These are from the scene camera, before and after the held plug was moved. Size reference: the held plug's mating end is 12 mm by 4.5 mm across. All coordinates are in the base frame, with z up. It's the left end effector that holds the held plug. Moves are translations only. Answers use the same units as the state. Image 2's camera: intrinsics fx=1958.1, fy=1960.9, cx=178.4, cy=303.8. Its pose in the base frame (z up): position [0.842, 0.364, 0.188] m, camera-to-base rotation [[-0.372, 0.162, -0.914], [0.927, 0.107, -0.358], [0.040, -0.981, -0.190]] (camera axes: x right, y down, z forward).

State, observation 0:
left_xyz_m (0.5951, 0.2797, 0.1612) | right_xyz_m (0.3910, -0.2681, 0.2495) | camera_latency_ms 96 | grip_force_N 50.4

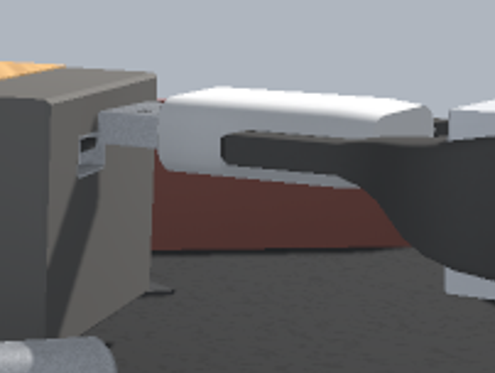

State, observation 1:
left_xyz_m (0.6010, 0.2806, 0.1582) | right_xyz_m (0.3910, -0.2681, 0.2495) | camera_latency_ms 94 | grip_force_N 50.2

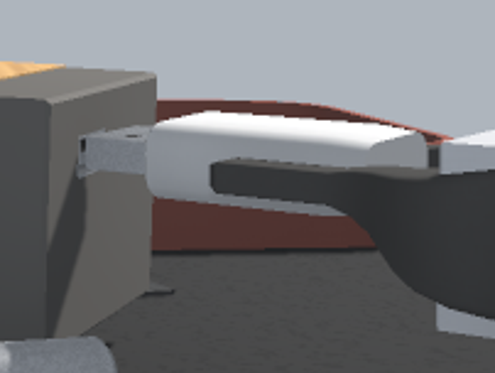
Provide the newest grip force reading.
50.2 N
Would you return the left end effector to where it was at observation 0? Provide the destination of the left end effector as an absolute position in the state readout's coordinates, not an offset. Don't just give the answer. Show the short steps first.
Now at (0.6010, 0.2806, 0.1582)
Move by (-0.0059, -0.0009, 0.0030)
x: 0.6010 - 0.0059 = 0.5951
y: 0.2806 - 0.0009 = 0.2797
z: 0.1582 + 0.0030 = 0.1612
Final answer: (0.5951, 0.2797, 0.1612)
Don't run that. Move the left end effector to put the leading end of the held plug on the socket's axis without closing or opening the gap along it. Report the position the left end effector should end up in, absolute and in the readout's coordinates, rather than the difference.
(0.6025, 0.2808, 0.1573)
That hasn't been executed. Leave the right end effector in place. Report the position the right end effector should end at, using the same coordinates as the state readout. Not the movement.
(0.3910, -0.2681, 0.2495)
